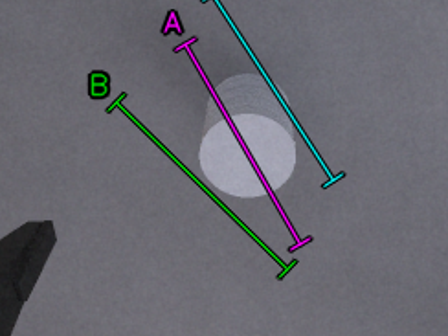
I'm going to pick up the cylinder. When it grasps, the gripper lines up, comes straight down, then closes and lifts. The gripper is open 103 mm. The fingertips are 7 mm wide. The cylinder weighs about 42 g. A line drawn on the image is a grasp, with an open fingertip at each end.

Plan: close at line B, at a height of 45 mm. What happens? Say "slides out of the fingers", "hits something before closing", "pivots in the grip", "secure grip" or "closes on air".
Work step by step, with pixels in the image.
Open fingertips: [116, 102] and [287, 269]
Way in: clear.
Between the pads: nothing. They close 4 mm short of it.
Answer: closes on air
